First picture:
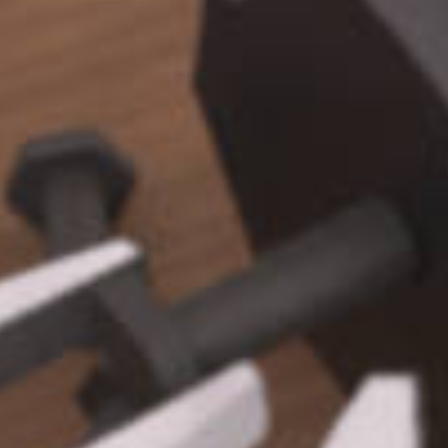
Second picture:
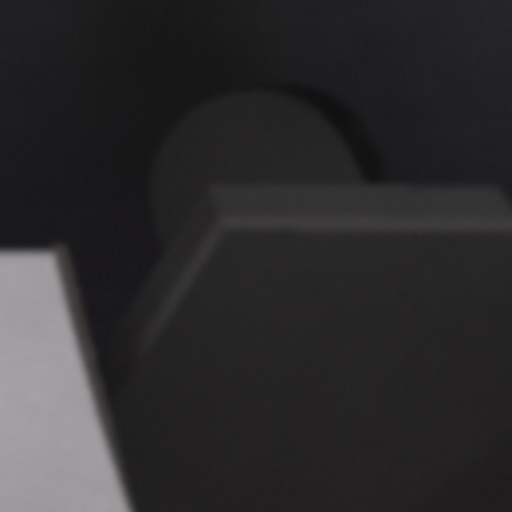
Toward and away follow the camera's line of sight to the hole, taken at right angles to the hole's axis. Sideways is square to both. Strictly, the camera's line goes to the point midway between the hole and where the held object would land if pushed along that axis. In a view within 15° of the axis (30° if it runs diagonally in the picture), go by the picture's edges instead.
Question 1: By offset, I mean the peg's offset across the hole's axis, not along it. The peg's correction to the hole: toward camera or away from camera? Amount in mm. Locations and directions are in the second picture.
Away from camera, 1 mm.
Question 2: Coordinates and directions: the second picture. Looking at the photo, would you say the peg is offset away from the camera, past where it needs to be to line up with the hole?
No
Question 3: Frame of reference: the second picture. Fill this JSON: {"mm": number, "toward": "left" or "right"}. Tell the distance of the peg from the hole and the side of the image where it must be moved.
{"mm": 1, "toward": "right"}
